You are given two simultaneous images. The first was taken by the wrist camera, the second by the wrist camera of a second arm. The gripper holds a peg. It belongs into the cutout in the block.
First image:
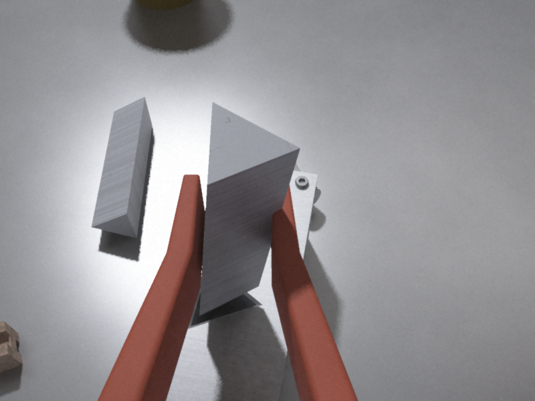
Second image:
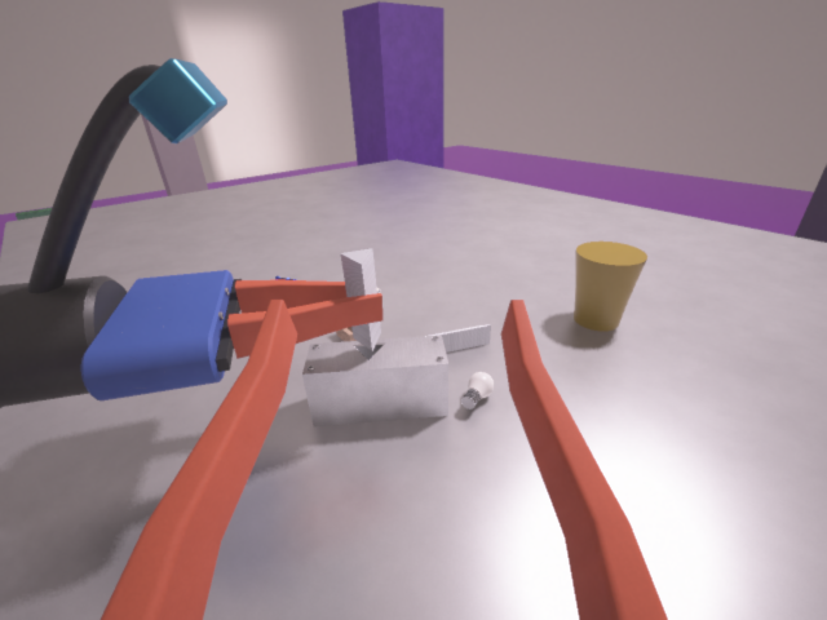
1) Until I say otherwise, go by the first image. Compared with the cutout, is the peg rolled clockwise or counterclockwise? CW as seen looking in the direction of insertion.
Counterclockwise
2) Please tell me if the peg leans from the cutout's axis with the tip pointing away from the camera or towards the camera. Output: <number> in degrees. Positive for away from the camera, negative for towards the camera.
3.2
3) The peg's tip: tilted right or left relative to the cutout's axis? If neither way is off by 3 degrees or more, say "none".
Left
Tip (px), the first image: (220, 284)
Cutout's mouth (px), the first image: (218, 296)
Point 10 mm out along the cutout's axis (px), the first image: (216, 284)
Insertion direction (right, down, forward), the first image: [-0.01, 0.56, 0.83]
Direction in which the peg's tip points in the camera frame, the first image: [-0.13, 0.53, 0.84]
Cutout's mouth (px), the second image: (369, 349)
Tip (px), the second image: (369, 340)
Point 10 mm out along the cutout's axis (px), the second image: (367, 338)
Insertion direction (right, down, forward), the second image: [0.02, 0.86, 0.51]
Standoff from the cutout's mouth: 8.4 mm
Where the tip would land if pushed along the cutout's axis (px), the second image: (370, 350)
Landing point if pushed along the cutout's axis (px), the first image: (222, 295)
